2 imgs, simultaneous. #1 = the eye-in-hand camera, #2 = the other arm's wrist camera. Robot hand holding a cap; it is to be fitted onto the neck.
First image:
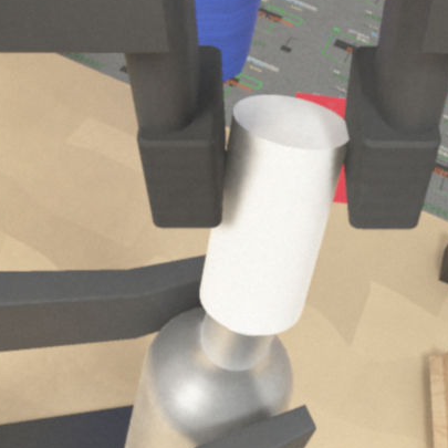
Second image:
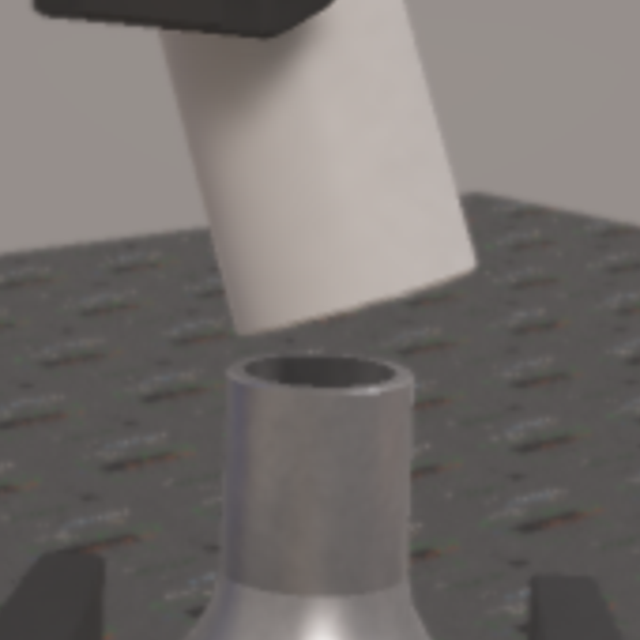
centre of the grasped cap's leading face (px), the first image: [251, 300]
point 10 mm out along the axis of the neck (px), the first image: [263, 266]
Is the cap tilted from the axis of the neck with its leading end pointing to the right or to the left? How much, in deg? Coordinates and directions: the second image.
right, 17 degrees
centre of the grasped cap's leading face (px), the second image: [357, 302]
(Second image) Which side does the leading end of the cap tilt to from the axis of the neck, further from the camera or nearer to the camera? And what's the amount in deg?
nearer, 7 degrees
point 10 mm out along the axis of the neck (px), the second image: [325, 214]
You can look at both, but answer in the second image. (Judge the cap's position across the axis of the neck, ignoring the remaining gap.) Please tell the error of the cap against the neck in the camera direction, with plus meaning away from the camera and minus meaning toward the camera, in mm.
-1.9 mm
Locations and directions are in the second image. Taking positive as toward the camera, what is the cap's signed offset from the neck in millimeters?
+1.9 mm
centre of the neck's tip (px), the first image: [249, 301]
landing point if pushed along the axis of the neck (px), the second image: [355, 378]
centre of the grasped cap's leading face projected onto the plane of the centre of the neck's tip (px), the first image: [244, 316]
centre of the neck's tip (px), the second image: [320, 370]
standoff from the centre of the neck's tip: 0.0048 m
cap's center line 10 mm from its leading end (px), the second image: [316, 149]
